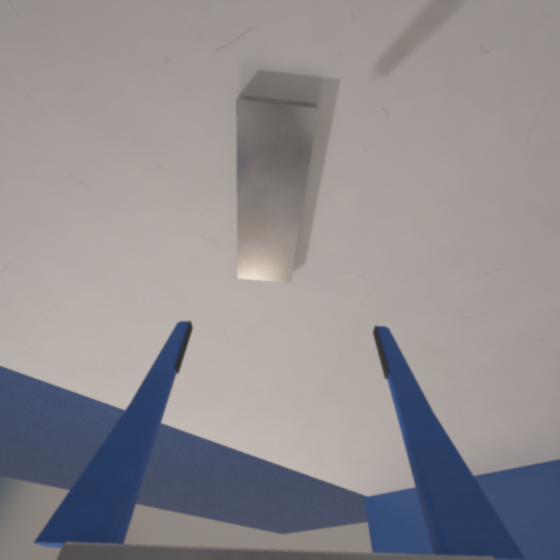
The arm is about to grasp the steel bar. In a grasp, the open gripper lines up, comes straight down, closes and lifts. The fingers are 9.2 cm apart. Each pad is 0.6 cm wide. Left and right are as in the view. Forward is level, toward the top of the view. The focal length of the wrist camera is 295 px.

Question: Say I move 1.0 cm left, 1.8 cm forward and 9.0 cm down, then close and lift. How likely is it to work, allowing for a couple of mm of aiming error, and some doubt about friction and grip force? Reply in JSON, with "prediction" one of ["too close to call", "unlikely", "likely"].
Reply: {"prediction": "likely"}

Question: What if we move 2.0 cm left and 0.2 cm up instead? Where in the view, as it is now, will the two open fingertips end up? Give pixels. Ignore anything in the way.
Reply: [150, 326] and [333, 331]

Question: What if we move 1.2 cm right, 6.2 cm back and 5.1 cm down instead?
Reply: [239, 324] and [358, 327]
